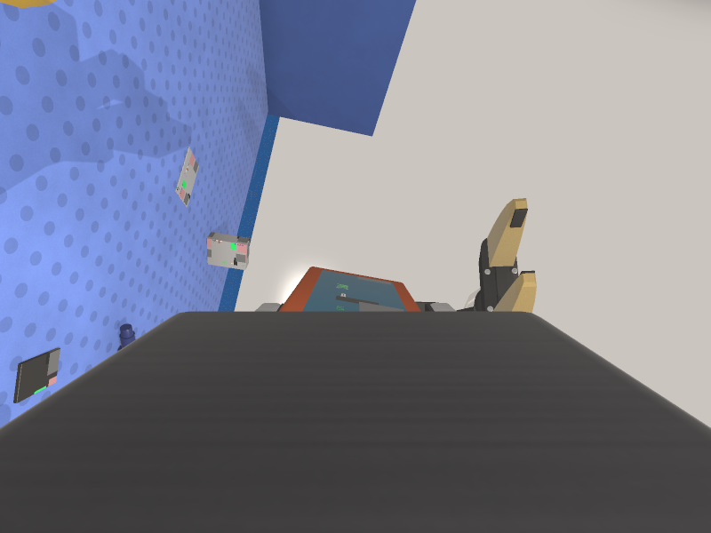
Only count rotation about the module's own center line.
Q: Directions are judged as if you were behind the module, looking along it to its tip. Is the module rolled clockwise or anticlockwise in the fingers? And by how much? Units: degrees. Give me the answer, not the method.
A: Clockwise, 10°
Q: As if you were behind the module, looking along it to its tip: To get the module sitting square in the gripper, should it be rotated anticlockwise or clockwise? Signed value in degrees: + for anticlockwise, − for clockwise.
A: 10
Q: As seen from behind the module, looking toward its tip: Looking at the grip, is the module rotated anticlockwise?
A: No
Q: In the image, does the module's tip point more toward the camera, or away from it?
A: Away
